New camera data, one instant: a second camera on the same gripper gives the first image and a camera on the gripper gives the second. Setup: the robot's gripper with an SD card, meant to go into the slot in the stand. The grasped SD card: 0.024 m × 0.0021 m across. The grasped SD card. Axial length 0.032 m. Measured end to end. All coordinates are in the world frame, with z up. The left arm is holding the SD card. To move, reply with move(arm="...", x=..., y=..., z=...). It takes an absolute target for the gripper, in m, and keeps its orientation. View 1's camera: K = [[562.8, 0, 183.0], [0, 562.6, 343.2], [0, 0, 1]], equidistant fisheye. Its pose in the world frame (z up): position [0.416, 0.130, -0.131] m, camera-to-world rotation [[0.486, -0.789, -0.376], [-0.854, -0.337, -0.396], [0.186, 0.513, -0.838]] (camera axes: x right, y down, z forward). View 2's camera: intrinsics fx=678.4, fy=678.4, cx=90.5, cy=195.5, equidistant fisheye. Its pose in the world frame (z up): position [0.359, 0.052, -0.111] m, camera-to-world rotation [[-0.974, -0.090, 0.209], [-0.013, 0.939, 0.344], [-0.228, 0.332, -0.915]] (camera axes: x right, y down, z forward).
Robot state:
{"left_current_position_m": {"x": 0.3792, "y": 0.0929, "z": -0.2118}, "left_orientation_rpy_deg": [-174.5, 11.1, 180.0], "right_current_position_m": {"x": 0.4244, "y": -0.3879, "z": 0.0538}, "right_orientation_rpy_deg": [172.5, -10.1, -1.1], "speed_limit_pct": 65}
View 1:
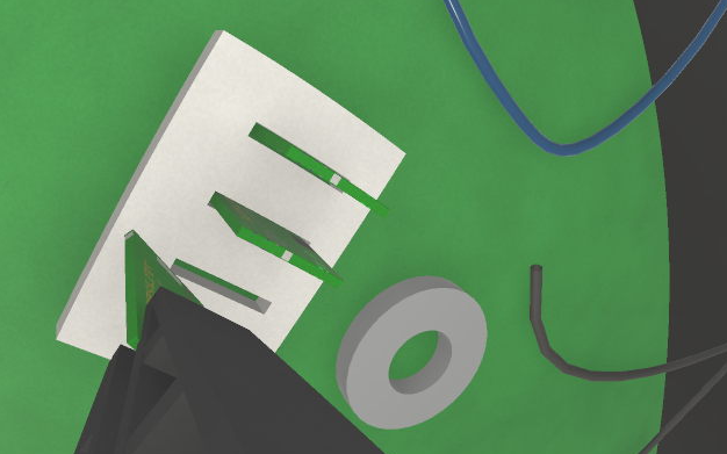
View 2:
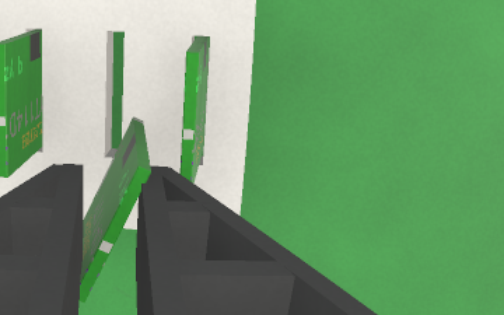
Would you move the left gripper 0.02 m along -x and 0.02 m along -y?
move(arm="left", x=0.3592, y=0.0729, z=-0.2118)

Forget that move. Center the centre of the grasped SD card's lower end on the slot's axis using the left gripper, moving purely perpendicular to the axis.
move(arm="left", x=0.3798, y=0.0784, z=-0.2118)
